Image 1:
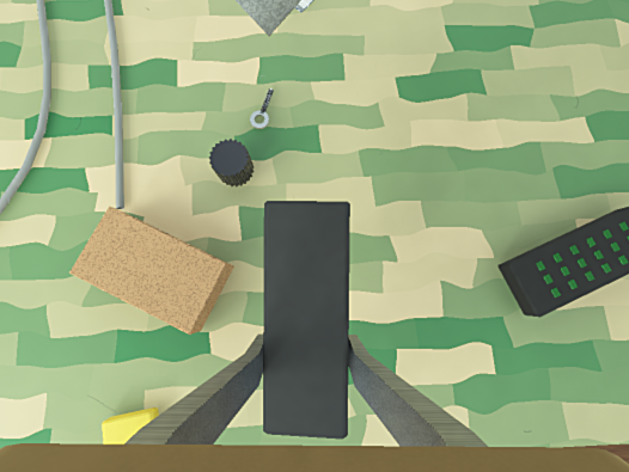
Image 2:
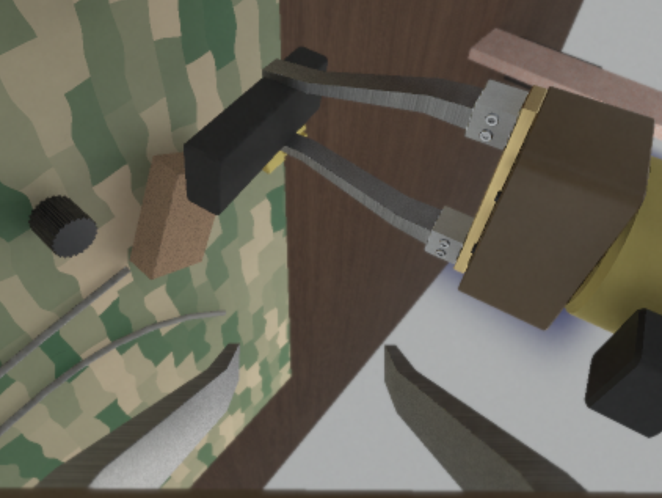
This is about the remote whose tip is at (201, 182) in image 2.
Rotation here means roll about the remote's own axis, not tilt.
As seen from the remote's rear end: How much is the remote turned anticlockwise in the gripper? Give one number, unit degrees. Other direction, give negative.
5.5
